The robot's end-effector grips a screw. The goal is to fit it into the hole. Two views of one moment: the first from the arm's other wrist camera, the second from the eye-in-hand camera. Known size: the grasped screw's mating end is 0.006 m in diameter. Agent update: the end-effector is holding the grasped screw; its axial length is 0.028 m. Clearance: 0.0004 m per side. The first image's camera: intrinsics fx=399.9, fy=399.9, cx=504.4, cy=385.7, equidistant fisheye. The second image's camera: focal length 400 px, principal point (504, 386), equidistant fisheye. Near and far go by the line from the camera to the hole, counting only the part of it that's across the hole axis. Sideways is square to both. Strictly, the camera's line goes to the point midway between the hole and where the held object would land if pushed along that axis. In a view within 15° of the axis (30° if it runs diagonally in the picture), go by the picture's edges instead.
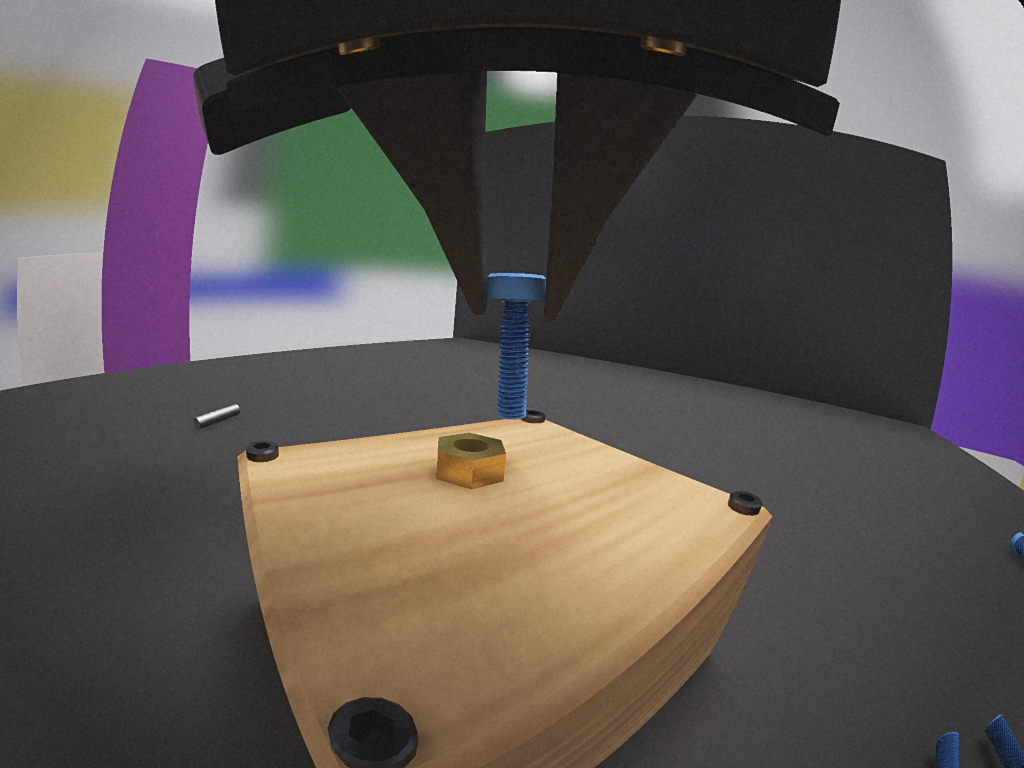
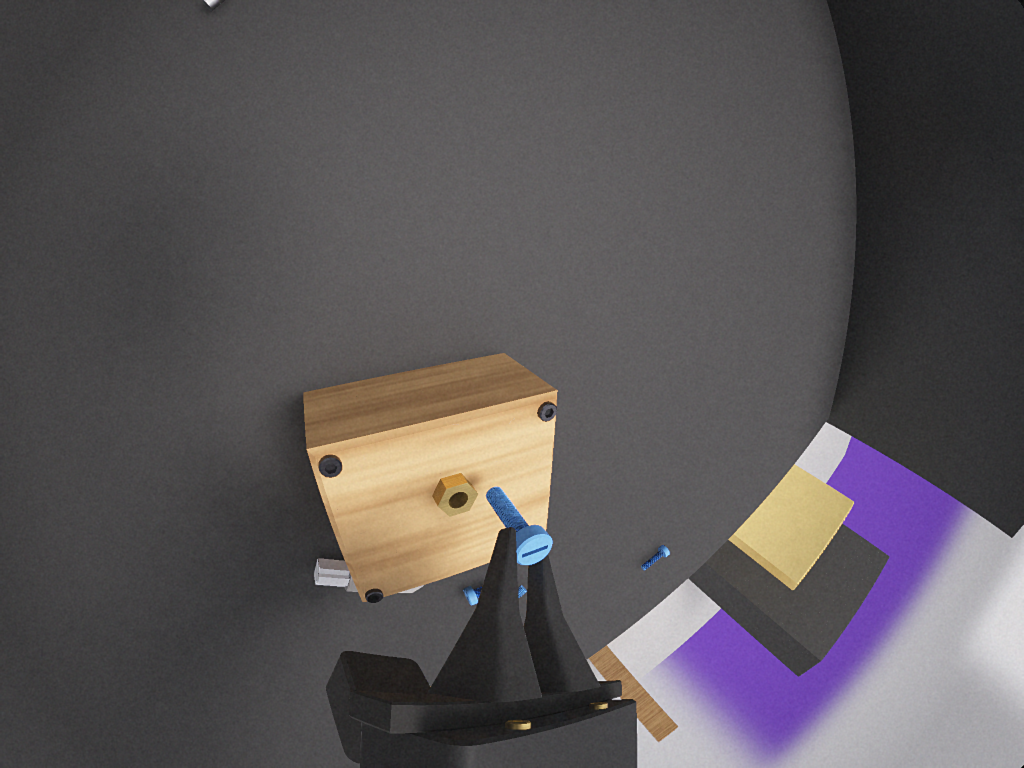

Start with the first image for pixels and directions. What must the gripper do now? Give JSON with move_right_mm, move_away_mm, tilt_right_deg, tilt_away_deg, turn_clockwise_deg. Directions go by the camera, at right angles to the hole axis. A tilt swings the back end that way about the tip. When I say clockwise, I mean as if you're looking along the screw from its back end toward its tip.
{"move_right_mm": -7.3, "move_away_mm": -8.0, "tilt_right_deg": 3, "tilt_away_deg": 0, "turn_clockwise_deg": 0}
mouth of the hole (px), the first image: (471, 445)
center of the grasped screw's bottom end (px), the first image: (511, 415)
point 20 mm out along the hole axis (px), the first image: (479, 336)
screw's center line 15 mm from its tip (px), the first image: (514, 341)
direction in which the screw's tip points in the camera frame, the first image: [-0.03, 0.98, 0.21]
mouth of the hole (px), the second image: (458, 500)
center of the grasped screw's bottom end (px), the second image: (493, 493)
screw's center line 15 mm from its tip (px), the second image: (514, 522)
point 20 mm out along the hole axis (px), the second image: (484, 541)
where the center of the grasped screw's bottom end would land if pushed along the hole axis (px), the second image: (488, 486)
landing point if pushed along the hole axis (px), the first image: (509, 434)

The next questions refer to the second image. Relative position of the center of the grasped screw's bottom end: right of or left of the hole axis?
right
